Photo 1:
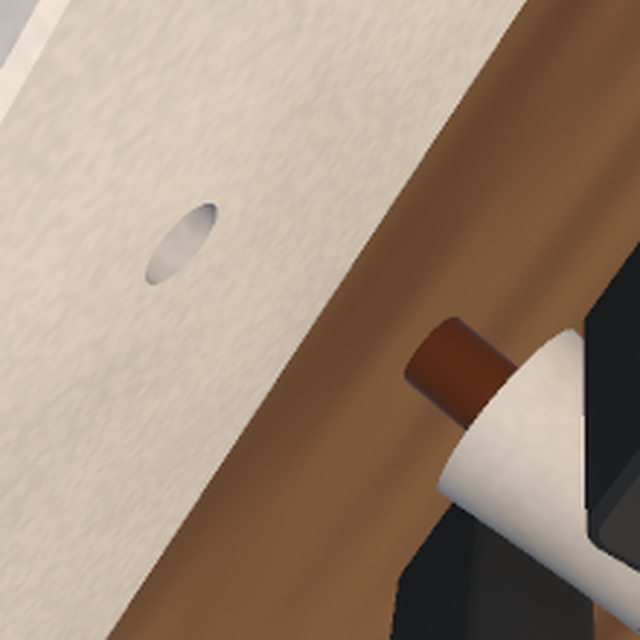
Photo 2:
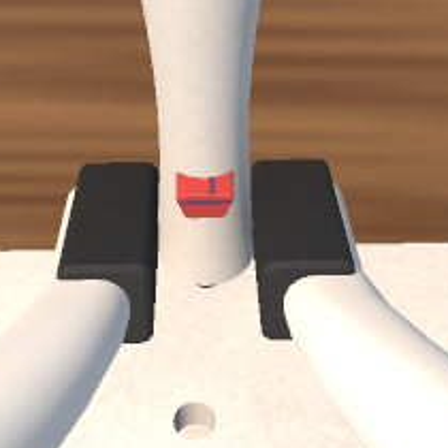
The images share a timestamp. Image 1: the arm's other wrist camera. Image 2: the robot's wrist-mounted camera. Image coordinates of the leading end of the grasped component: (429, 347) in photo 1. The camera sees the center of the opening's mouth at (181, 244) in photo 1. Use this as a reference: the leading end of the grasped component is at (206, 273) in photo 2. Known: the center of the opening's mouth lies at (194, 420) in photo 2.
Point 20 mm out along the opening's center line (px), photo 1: (535, 540)
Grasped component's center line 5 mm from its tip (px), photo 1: (508, 412)
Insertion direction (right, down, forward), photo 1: [-0.76, -0.64, 0.11]
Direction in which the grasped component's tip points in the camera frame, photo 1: [-0.76, -0.64, 0.11]
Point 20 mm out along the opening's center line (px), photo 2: (190, 314)
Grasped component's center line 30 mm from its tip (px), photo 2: (202, 61)
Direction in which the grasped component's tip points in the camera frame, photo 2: [0.00, 0.61, 0.79]
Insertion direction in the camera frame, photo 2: [0.00, 0.61, 0.79]
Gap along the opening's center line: 8 mm
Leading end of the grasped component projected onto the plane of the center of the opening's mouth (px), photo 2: (207, 317)
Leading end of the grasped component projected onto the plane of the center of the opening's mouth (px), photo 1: (299, 238)
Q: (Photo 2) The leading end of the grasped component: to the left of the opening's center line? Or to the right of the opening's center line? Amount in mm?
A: Right, 2 mm
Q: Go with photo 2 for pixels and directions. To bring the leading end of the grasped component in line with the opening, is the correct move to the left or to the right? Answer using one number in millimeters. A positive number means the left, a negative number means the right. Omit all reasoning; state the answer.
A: 2
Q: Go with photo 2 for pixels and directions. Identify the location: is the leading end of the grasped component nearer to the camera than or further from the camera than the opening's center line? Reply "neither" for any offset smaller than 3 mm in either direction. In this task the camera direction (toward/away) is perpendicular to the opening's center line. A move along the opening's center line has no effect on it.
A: Further
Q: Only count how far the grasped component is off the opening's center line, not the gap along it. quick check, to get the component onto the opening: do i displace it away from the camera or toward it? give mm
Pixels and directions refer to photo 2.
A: toward the camera, 13 mm
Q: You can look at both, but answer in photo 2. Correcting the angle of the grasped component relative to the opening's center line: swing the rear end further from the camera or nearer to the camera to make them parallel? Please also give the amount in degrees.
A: 0.0°
